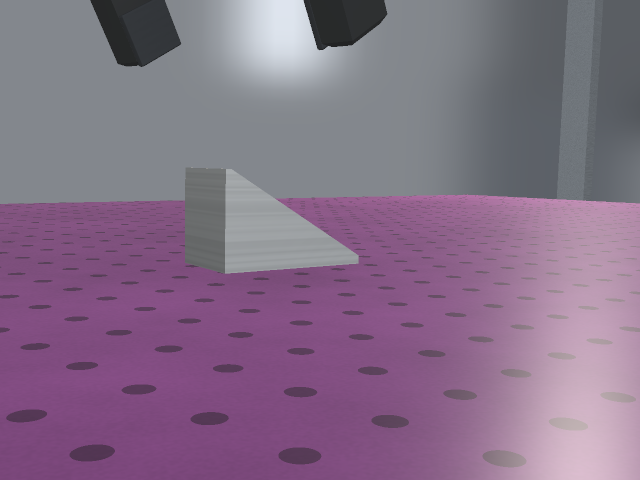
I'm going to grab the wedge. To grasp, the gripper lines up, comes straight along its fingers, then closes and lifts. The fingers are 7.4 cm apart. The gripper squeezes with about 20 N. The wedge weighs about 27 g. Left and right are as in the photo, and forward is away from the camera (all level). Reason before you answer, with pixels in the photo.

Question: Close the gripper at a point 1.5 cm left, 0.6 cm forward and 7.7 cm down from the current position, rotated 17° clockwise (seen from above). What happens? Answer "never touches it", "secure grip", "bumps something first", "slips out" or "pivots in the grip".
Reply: Open fingertips: (151, 267) and (252, 297)
Their height above the table: -0.5 cm
Way in: a finger hits the table at (212, 287).
Answer: bumps something first
